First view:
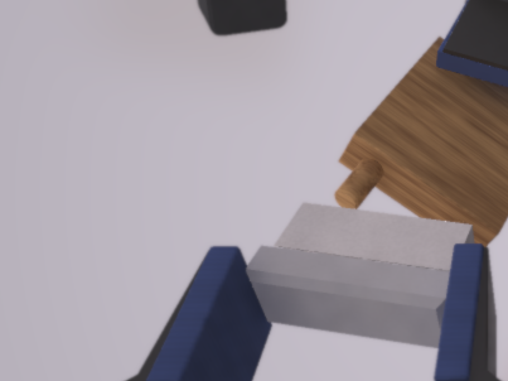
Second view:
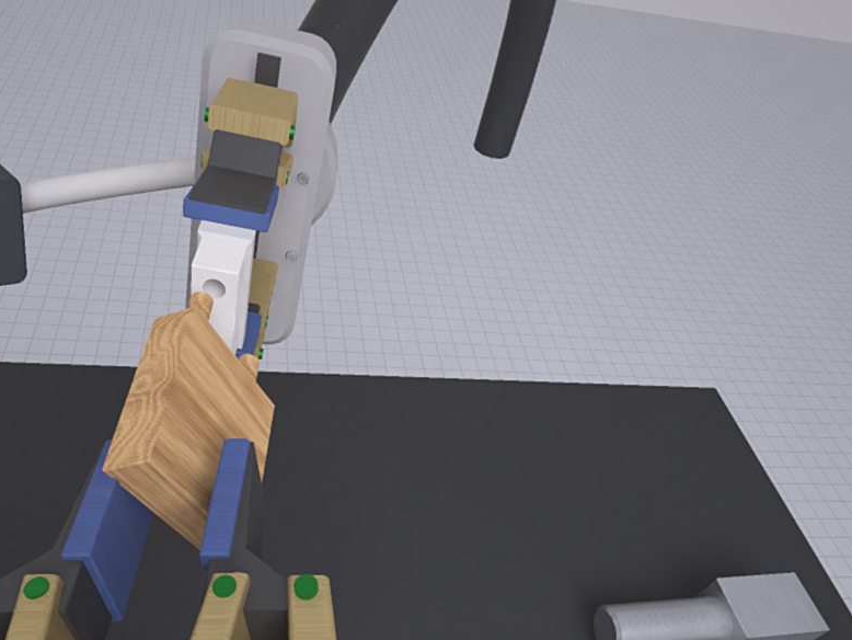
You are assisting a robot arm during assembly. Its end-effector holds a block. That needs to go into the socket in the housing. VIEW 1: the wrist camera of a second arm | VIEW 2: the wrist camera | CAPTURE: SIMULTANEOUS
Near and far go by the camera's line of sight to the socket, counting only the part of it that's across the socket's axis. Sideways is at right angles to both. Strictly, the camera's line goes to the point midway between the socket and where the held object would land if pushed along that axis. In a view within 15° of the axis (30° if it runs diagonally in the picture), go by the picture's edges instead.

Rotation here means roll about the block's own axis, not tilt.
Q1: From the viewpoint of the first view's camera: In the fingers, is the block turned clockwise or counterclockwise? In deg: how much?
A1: clockwise, 21.0°
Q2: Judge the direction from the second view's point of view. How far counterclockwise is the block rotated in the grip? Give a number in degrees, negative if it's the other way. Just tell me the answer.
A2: 21.0
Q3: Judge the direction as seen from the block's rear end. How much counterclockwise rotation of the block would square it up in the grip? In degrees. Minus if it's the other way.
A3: -21.0
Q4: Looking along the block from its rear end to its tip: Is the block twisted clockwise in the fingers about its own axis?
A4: no
